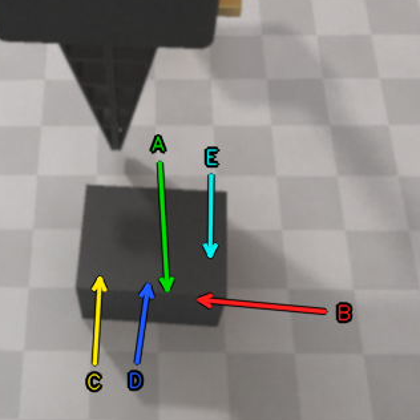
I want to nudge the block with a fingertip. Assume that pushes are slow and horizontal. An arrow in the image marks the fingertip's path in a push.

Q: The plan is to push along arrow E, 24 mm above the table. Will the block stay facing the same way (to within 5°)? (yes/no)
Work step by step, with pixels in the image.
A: The push goes from (211, 175) to (210, 255).
In the image, it goes mostly down.
The center of mass is at (152, 256).
The push's line passes right of the center of mass.
Pushing down, right of the center of mass, turns it clockwise.
Answer: no
